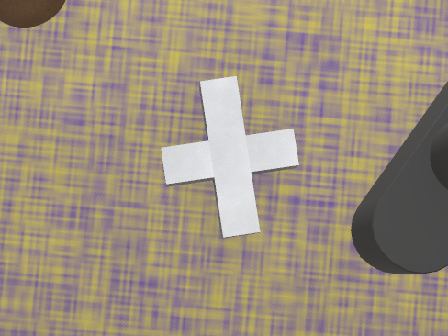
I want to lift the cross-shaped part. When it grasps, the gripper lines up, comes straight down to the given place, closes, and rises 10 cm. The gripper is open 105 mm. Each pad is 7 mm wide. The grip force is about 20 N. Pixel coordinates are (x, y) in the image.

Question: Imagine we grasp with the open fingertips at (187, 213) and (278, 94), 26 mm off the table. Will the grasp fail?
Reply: Yes.
